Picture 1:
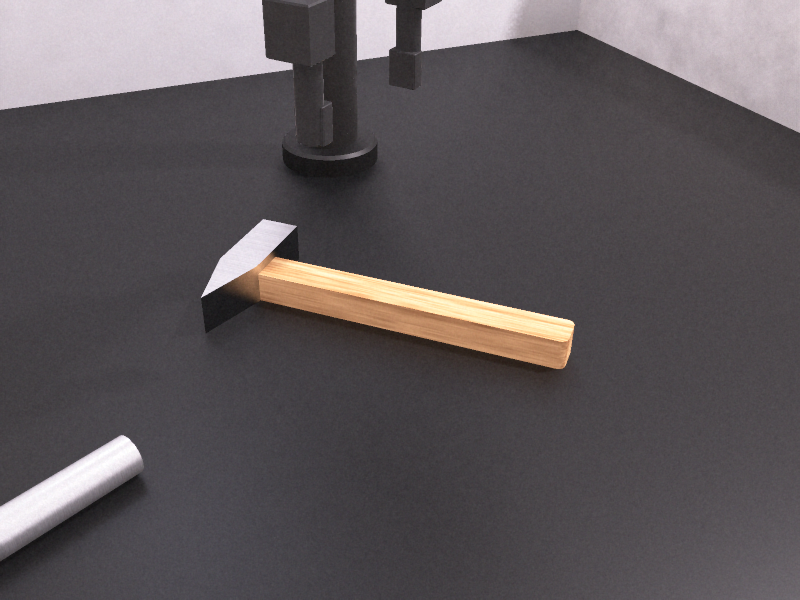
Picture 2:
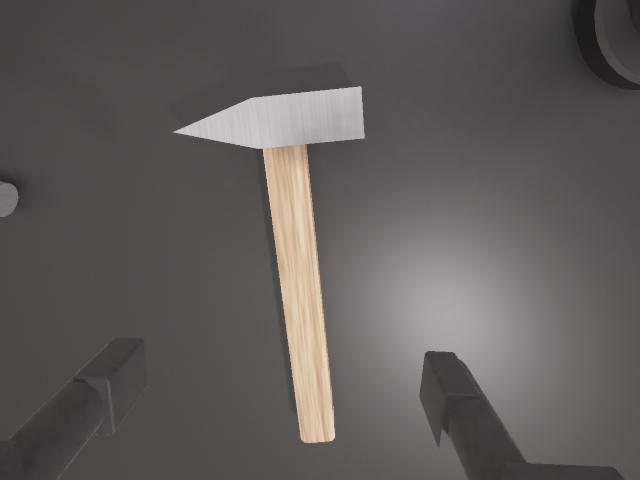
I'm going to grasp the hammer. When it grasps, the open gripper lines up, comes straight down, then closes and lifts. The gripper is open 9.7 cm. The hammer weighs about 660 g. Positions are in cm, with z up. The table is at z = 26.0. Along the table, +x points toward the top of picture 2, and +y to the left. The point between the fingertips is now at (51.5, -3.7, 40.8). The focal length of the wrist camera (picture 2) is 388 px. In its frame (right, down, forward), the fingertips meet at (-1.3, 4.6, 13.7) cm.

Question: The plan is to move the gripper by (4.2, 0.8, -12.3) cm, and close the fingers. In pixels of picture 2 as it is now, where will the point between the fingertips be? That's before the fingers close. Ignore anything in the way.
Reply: (289, 198)

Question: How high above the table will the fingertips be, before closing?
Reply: 2.5 cm

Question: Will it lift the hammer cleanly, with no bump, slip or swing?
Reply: No

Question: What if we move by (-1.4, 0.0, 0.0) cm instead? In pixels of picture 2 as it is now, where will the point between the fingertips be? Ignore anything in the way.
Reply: (285, 403)

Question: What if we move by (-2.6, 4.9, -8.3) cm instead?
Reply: (213, 325)

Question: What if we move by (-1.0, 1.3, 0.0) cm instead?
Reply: (248, 393)

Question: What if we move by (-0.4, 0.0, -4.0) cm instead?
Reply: (293, 325)

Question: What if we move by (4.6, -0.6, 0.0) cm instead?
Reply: (299, 244)

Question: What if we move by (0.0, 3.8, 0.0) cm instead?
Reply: (177, 368)

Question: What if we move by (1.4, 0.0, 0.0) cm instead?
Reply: (283, 333)

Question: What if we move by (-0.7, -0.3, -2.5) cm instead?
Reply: (297, 348)
